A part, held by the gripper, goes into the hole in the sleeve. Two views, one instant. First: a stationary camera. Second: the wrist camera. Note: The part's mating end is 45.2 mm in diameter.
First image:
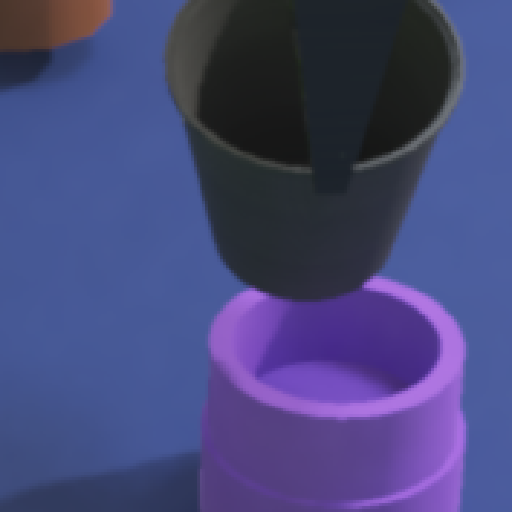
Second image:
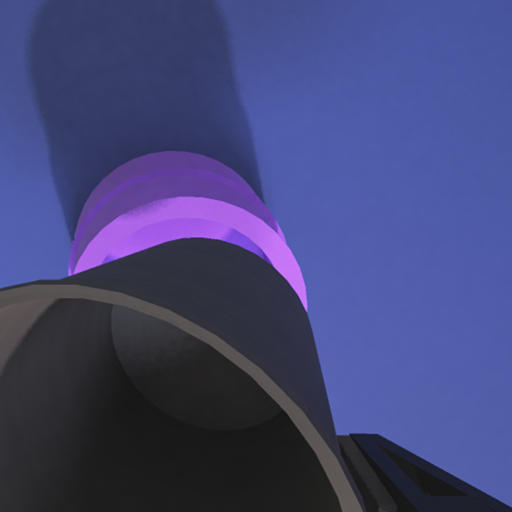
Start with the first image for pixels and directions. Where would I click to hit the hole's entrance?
(336,341)

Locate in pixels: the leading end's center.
(303,228)

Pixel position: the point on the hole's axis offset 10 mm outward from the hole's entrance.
(338,308)

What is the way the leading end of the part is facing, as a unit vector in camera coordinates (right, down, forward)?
[-0.03, 0.65, 0.75]

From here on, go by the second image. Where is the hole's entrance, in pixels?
(185,311)

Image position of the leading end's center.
(204,336)

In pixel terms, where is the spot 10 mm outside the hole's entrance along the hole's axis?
(188,327)

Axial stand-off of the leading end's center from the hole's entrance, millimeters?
34 mm

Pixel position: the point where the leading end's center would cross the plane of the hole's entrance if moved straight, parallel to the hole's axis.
(189,278)

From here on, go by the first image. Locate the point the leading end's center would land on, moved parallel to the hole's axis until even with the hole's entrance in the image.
(299,340)

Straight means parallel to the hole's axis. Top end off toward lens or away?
toward

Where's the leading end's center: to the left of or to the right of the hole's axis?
Left

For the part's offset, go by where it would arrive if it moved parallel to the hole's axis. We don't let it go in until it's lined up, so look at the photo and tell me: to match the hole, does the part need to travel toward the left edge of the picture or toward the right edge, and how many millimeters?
Toward the right edge, 10 mm

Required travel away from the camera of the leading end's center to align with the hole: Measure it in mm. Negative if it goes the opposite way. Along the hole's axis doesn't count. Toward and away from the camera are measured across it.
0

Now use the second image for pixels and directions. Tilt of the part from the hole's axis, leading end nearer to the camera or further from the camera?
Further

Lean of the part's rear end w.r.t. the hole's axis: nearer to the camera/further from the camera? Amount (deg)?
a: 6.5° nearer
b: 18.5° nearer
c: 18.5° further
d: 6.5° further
a
